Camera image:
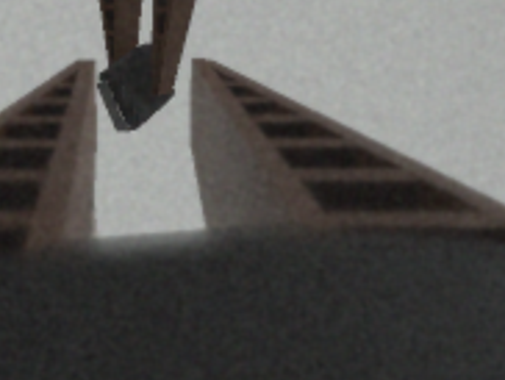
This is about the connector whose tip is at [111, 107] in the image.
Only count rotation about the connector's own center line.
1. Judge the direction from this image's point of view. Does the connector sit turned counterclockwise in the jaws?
yes

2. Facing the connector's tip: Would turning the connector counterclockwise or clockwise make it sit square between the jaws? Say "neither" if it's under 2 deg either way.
clockwise

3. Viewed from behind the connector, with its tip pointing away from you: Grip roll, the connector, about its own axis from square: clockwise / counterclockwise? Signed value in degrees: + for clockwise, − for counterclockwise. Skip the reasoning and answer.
20
